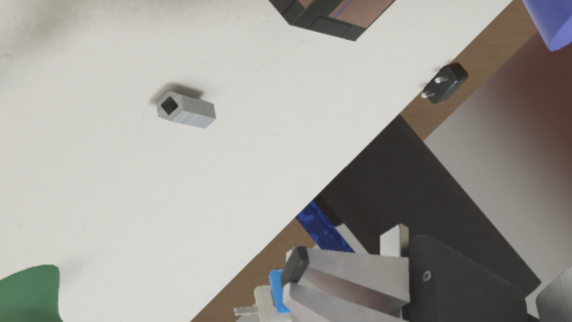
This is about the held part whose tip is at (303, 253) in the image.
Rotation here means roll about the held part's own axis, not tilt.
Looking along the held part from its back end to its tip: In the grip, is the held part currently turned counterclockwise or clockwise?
Clockwise
